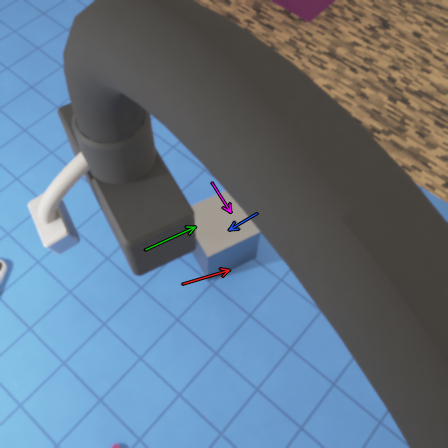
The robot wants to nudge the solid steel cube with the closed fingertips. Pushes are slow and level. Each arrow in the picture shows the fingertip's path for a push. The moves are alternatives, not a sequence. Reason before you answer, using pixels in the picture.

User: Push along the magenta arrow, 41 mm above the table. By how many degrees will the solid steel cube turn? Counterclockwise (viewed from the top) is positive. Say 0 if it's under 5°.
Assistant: Center of mass: (219, 235)
Path: (212, 182) to (230, 212)
Looking along the push, its line passes 21 mm left of the center of mass.
Pushing on the left turns it clockwise.
Answer: -21

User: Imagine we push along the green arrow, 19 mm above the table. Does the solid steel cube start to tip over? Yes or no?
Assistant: Center of mass: (219, 235)
Path: (145, 250) to (195, 227)
The push is 19 mm up, and the edge of the base is 36 mm past the center of mass.
Tipping takes table friction over about 1.9, and most tables have less.
Answer: No
